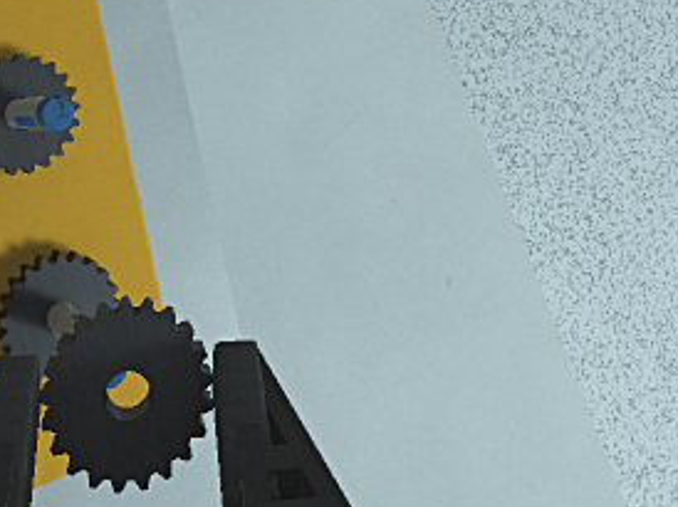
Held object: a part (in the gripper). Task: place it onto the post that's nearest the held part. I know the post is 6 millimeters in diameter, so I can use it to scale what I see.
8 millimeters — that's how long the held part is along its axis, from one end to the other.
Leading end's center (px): [128, 383]
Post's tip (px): [110, 370]
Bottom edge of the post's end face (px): [109, 386]
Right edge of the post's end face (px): [124, 369]
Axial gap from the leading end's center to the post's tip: 11 mm
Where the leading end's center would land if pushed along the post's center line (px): [111, 365]
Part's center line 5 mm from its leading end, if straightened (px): [136, 392]
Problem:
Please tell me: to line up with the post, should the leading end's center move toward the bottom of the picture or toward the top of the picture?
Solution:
Down
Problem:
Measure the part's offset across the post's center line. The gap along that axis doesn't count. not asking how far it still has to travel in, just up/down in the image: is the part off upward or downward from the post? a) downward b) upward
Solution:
b
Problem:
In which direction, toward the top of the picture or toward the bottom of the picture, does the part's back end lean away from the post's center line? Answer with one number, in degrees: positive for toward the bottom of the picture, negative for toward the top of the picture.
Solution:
-3
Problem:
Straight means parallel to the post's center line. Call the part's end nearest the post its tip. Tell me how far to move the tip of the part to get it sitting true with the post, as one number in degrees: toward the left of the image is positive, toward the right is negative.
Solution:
15°
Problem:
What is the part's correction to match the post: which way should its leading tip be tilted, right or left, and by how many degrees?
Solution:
Left, 15 degrees
